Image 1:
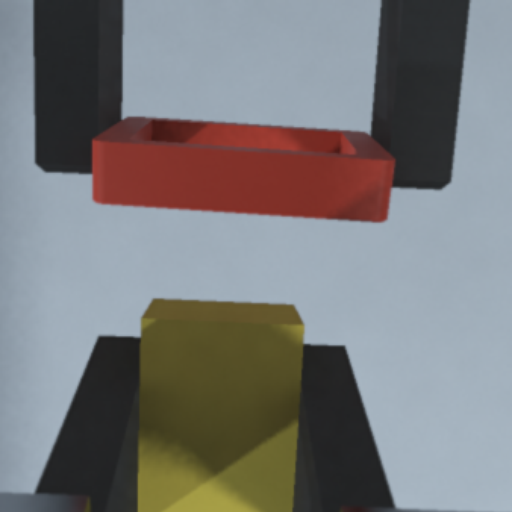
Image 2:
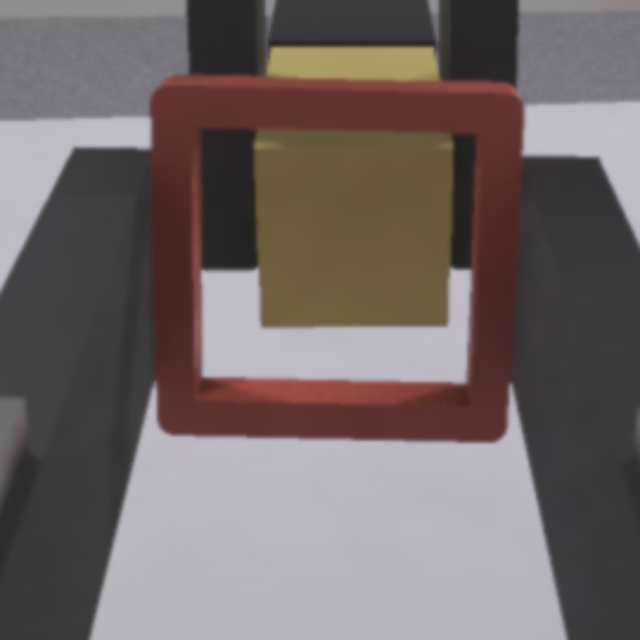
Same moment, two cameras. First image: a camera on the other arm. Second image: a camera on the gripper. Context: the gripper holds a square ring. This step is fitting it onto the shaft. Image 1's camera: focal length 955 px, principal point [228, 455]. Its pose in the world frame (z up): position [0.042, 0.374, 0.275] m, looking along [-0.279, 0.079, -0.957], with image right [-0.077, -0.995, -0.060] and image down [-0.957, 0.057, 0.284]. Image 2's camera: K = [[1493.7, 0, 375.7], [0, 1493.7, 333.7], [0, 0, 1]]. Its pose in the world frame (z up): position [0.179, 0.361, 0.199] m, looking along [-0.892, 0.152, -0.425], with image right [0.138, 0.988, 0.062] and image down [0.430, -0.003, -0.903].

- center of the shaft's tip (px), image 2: [354, 240]
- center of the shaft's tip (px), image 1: [223, 310]
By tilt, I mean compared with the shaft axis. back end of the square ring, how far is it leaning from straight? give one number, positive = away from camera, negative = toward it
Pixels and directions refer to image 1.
-8°
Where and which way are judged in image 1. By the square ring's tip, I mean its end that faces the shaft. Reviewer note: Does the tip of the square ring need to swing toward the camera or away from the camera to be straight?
The tip needs to swing 8° toward the camera.
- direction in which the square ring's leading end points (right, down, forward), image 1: [-0.06, 0.91, 0.41]
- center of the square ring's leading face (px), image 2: [336, 252]
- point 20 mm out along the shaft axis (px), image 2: [355, 314]
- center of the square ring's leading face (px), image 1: [242, 191]
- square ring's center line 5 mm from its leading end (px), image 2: [335, 265]
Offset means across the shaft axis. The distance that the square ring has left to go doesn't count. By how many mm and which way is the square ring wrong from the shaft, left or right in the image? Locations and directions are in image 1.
1.9 mm right
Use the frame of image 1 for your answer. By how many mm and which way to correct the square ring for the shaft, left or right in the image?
1.9 mm left
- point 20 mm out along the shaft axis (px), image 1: [229, 166]
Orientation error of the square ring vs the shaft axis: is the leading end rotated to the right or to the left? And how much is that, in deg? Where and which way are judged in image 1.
left, 1°
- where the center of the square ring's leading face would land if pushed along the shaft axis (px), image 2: [337, 194]
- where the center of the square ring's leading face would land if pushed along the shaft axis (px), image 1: [236, 316]
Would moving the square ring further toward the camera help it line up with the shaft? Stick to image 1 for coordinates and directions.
No
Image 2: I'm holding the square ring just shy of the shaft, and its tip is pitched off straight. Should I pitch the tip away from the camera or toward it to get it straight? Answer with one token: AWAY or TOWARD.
TOWARD
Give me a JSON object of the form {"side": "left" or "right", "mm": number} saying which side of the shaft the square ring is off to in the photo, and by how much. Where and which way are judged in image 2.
{"side": "left", "mm": 1.9}
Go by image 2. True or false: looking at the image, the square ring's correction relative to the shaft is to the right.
True
